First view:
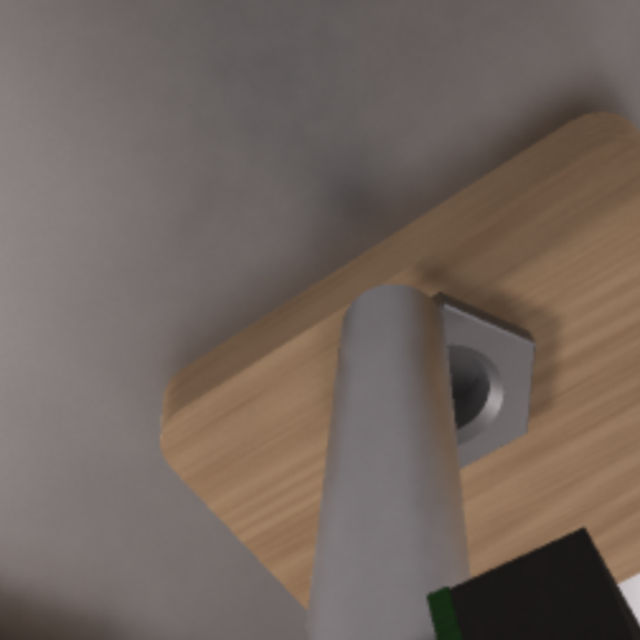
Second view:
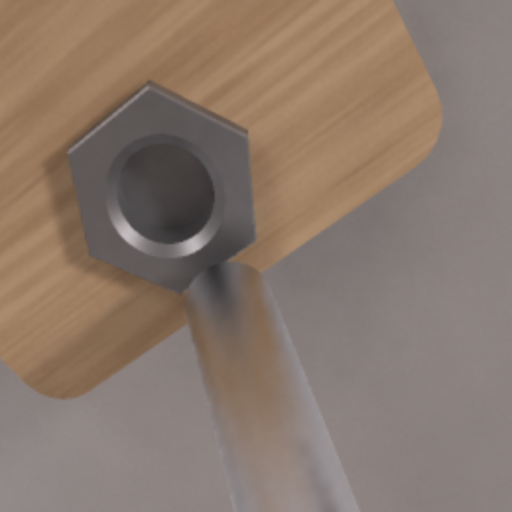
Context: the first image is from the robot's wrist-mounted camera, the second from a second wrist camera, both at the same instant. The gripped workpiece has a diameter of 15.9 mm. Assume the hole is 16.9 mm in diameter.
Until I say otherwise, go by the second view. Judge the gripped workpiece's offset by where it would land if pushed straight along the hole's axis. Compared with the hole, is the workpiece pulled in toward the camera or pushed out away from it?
Pushed out

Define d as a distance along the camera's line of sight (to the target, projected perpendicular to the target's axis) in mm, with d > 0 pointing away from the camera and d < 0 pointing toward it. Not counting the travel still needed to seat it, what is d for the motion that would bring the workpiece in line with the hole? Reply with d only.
-15.2

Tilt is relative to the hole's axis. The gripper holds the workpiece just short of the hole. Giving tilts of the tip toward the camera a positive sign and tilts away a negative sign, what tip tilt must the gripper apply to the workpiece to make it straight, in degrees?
-6°

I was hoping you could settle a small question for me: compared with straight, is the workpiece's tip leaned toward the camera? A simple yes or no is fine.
Yes

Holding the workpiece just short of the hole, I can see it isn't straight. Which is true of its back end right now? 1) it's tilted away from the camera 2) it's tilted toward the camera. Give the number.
1

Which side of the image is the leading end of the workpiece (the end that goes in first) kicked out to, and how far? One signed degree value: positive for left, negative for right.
9°

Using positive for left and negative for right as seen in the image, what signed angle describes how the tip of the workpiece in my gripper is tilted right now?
9°

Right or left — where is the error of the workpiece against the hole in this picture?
Right

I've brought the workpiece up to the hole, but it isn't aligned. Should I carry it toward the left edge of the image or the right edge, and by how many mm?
The left edge, 11.6 mm
